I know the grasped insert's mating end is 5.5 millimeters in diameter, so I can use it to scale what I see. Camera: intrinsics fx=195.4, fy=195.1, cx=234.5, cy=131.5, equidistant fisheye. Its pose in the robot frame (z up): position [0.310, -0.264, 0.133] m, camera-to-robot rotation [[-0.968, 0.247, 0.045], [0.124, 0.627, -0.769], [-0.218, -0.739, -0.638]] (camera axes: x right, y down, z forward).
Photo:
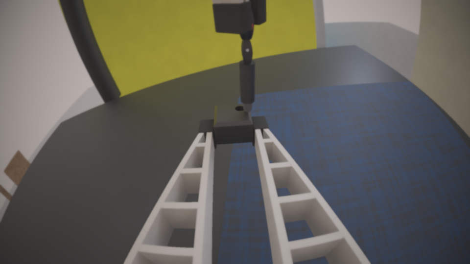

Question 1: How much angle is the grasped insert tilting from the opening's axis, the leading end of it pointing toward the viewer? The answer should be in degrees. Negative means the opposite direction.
-4
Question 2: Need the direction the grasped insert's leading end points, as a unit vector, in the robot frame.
[0.16, -0.07, -0.98]
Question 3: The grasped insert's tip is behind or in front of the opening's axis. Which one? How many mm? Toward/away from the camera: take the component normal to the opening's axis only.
2.9 mm in front
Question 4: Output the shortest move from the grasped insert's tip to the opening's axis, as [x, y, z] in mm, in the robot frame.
[4.5, -3.6, 0.8]
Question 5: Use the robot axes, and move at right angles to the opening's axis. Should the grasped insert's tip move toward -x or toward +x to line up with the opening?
+x
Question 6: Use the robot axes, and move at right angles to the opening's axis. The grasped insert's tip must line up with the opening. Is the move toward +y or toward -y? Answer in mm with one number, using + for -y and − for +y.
3.6
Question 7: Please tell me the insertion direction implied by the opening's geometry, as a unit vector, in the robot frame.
[0.18, 0.00, -0.98]
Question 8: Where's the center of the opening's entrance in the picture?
(239, 108)
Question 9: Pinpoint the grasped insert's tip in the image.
(247, 110)
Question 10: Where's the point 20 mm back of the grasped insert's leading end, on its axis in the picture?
(247, 82)
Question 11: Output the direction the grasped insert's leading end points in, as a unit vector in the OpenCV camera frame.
[0.05, 0.72, 0.69]
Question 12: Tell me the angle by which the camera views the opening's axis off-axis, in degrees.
57
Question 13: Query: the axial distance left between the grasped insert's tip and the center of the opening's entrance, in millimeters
0.3
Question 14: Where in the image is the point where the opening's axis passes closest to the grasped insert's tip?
(239, 108)
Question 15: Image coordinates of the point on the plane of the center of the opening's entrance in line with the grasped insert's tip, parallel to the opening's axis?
(247, 110)
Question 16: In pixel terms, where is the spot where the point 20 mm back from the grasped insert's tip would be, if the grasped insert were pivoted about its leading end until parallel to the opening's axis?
(247, 81)
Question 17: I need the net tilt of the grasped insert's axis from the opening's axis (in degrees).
4
